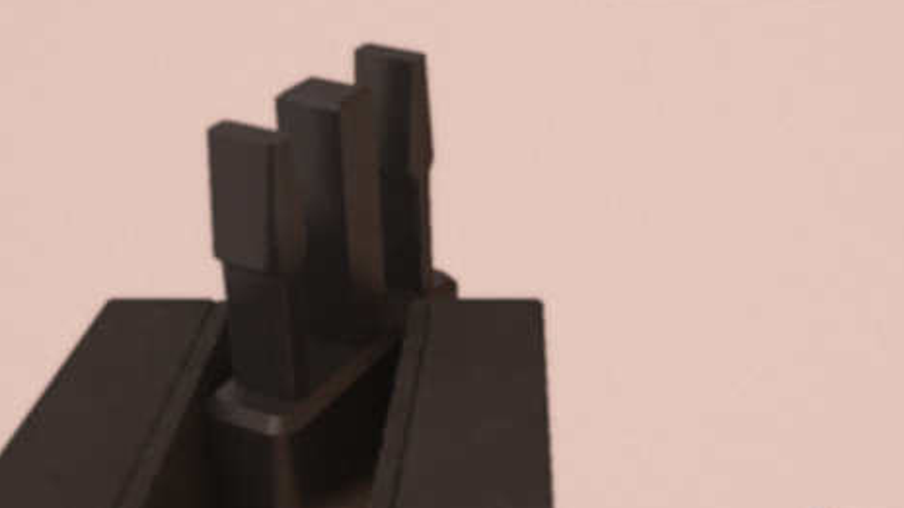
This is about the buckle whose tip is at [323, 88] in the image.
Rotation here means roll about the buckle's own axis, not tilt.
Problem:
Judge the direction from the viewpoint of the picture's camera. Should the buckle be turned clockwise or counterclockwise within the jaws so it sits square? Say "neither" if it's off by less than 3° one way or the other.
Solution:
counterclockwise
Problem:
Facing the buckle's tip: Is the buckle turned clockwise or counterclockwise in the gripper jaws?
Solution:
clockwise
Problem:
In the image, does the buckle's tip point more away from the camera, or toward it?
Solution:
toward
